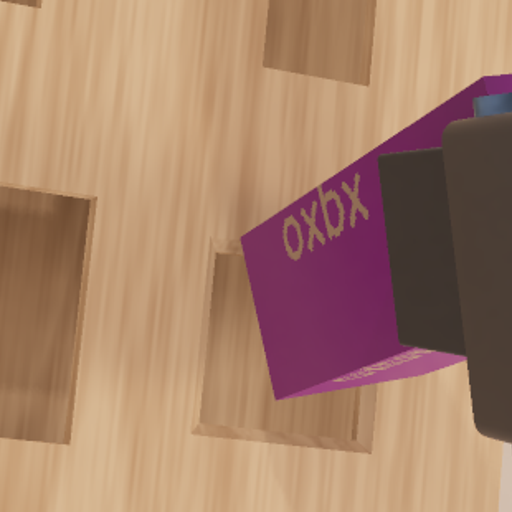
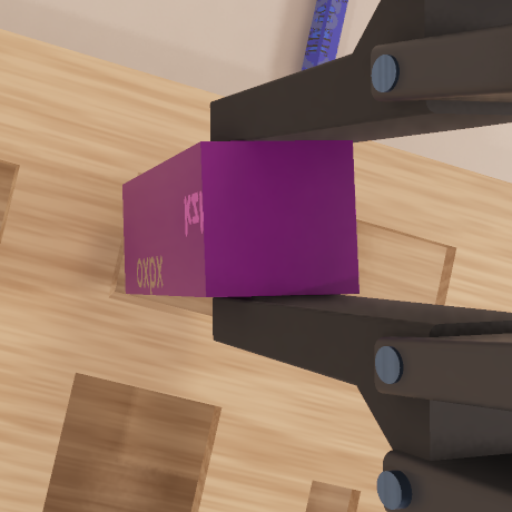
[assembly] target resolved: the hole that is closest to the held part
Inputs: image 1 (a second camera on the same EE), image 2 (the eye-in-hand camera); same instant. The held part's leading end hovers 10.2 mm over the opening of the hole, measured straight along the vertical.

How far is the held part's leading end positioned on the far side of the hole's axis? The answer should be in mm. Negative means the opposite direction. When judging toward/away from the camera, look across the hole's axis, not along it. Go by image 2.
-5.1
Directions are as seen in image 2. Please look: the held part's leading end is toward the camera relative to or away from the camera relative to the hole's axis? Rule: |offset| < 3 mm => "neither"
toward
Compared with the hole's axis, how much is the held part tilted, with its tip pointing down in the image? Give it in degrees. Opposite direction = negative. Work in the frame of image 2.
2
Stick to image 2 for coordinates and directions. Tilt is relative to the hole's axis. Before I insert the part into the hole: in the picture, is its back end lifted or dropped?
Lifted
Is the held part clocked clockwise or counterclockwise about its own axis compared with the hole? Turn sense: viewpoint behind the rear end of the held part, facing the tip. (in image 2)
counterclockwise
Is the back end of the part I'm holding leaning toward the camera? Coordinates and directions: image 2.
Yes.
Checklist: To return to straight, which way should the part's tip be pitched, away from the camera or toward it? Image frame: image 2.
The tip should be pitched 9° toward the camera.
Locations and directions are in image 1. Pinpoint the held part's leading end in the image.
(331, 307)
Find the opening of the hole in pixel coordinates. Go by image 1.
(291, 346)
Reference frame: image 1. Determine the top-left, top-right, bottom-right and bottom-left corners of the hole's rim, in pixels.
(220, 249), (376, 272), (361, 440), (203, 423)
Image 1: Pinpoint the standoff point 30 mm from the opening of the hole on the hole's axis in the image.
(381, 340)
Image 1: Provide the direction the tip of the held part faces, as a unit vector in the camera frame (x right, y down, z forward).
[-0.31, 0.25, 0.92]
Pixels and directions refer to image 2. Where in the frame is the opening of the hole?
(182, 250)
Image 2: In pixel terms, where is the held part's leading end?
(177, 238)
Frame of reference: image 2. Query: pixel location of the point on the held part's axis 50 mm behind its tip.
(244, 224)
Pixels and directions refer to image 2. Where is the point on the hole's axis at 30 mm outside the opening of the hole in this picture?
(239, 250)
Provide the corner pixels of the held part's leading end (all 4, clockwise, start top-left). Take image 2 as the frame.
(122, 184), (229, 182), (233, 291), (125, 293)
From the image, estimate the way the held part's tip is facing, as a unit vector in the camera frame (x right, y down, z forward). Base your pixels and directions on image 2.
[-0.05, 0.06, 1.00]
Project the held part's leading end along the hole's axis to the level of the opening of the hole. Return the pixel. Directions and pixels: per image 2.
(161, 238)
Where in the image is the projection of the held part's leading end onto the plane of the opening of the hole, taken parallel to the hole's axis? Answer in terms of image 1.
(303, 310)
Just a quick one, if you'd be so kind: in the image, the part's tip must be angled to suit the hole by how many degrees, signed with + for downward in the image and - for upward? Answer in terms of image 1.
-9°
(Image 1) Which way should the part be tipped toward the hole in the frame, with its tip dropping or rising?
rising
